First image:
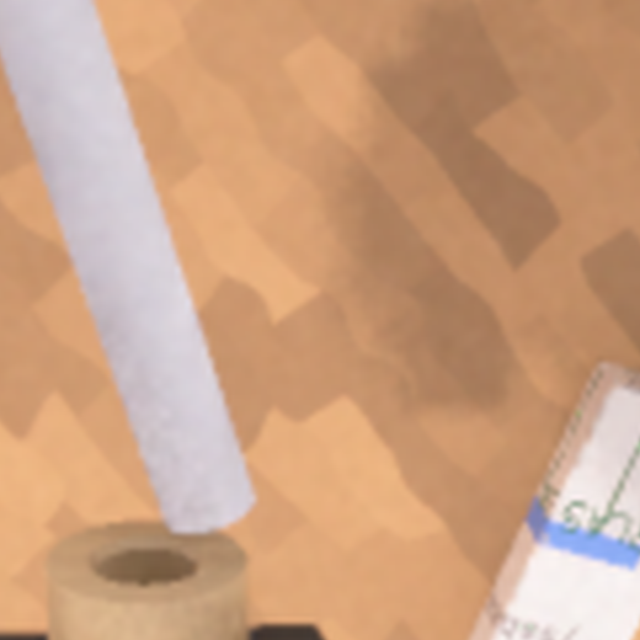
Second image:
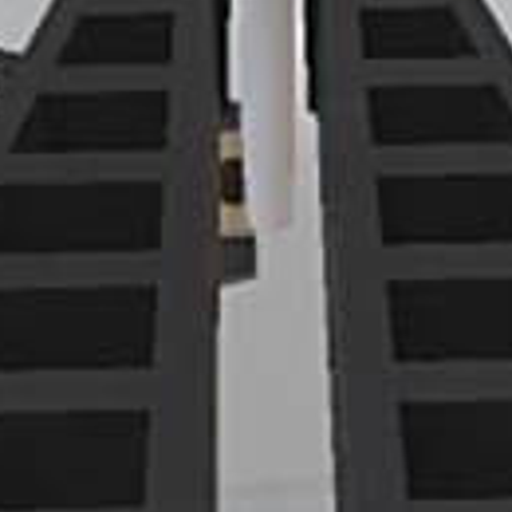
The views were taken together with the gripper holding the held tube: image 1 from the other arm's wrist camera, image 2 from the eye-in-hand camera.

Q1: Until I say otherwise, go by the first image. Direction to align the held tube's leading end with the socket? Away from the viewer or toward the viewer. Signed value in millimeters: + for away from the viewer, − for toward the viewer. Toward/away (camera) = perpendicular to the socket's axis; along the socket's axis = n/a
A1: -5
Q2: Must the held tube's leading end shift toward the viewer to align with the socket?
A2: yes
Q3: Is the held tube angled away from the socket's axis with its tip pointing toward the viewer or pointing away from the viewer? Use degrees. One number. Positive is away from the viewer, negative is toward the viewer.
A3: 5
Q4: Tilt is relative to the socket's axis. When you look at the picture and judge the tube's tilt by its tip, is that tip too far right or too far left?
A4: The tip is too far right.
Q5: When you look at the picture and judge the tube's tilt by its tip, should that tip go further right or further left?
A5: The tip should go further left.
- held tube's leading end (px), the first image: [209, 508]
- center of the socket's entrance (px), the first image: [146, 560]
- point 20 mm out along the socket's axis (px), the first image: [138, 280]
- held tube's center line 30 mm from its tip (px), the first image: [75, 112]
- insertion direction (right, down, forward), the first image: [0.01, 0.87, 0.50]
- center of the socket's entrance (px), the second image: [234, 180]
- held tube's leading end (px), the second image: [270, 212]
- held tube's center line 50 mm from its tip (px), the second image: [267, 47]
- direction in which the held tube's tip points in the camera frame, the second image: [0.00, 0.56, 0.83]
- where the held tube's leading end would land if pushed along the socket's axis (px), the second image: [269, 213]
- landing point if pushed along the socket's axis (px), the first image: [210, 529]
